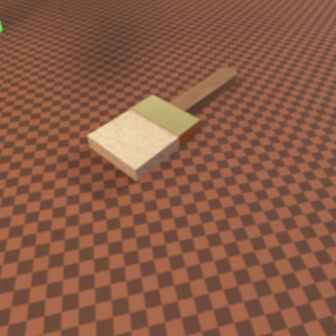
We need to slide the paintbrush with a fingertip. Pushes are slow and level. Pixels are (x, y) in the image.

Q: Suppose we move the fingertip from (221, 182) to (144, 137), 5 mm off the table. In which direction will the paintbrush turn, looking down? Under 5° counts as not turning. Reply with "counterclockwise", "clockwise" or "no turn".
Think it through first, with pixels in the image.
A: In the image, it goes mostly left.
The center of mass is at (168, 117).
The push's line passes below the center of mass.
Pushing left, below the center of mass, turns it clockwise.
Answer: clockwise
